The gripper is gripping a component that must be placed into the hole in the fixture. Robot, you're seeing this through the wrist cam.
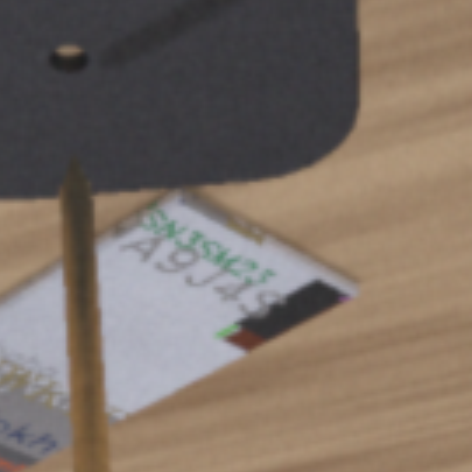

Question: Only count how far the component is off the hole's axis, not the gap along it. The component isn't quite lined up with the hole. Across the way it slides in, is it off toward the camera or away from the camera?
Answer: away
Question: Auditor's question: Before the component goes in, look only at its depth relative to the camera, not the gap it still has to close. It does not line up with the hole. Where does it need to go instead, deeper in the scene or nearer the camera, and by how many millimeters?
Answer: Nearer the camera, 2.5 mm
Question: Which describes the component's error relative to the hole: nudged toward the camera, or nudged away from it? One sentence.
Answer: It's nudged away from the camera.
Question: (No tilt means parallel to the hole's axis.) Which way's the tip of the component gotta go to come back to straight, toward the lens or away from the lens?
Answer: Toward
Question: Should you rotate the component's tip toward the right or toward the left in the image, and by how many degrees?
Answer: Toward the right, 2°
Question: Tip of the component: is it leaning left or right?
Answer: Left.
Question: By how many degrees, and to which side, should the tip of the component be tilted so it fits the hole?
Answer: 2° to the right
